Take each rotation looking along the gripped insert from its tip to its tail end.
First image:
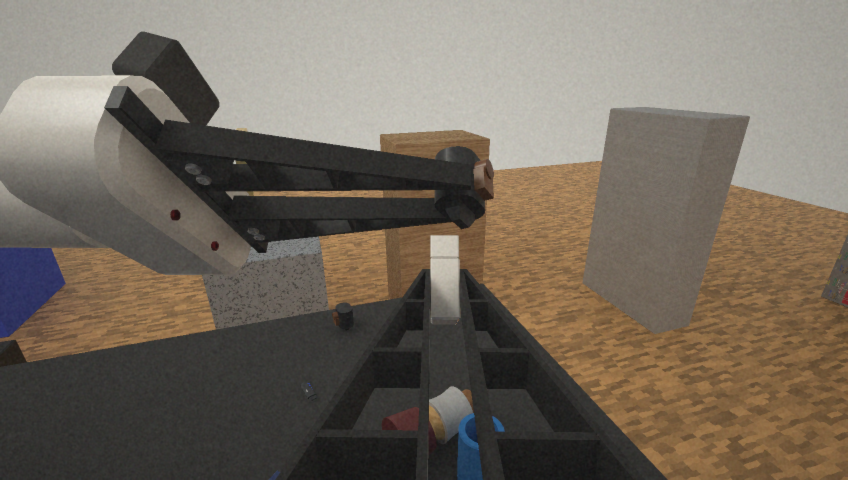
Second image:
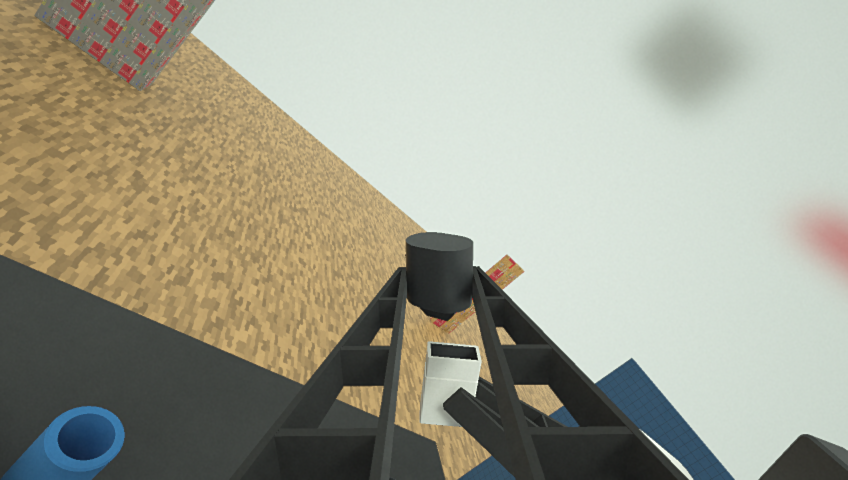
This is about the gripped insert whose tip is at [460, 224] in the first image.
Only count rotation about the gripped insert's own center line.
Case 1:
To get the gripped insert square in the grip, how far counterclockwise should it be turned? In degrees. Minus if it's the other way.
-29
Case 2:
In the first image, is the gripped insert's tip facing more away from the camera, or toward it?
Toward
